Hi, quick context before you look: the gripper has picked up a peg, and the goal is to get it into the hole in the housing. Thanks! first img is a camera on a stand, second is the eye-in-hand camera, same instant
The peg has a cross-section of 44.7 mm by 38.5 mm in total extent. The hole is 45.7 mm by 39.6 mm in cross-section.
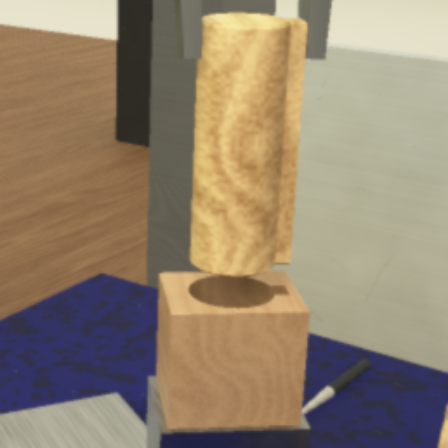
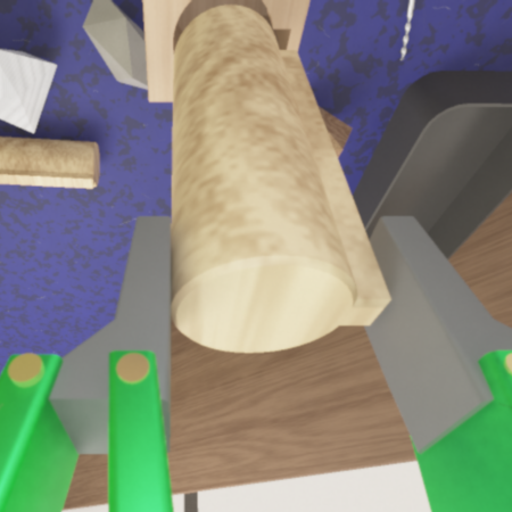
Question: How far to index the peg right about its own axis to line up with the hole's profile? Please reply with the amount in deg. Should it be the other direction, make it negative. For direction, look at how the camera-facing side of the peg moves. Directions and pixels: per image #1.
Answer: 0
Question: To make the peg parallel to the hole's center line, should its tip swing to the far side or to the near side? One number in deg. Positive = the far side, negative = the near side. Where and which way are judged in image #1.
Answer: 0
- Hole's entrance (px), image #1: (231, 291)
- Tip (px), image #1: (232, 262)
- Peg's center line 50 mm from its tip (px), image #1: (238, 155)
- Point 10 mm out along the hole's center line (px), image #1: (232, 270)
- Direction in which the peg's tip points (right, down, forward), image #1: [-0.02, 0.94, 0.35]
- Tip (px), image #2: (224, 62)
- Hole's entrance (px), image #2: (222, 44)
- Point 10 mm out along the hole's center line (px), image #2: (224, 56)
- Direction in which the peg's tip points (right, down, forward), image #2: [0.00, -0.81, 0.59]
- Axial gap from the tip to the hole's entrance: 14 mm
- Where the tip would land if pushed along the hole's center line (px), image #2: (222, 44)
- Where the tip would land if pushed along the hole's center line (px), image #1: (231, 291)
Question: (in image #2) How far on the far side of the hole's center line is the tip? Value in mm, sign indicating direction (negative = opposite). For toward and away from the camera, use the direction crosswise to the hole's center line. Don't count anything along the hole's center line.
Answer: 0
